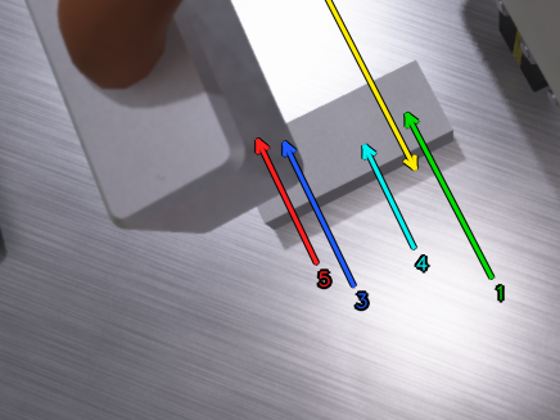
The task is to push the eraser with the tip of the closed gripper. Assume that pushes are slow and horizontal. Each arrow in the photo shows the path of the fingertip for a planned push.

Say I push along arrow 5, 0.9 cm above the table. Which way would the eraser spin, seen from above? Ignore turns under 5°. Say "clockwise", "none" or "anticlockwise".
clockwise
